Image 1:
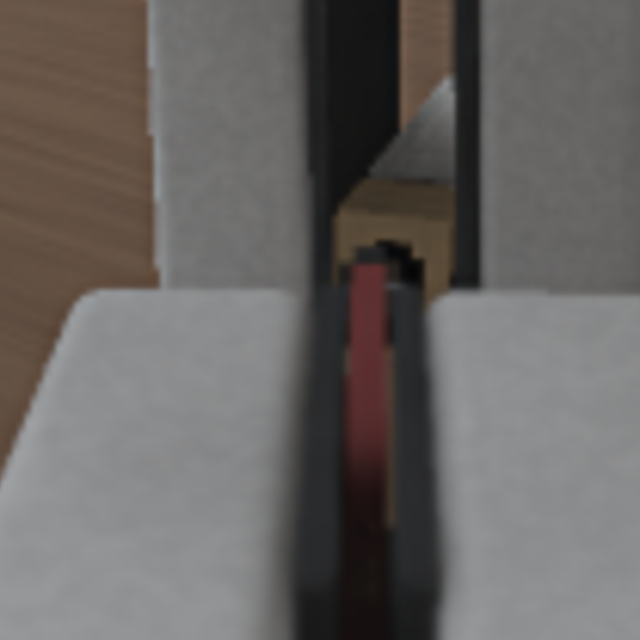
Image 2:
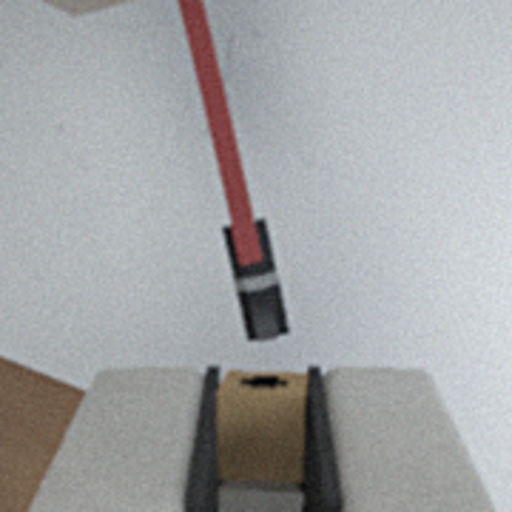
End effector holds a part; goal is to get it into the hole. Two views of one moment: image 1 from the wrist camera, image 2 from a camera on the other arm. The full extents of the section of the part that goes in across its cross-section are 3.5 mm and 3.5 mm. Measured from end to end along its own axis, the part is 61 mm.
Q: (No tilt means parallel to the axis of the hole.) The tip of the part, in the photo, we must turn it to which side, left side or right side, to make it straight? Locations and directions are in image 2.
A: left
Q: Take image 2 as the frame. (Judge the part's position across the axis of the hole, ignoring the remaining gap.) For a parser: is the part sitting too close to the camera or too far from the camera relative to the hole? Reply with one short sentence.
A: It is too close to the camera.
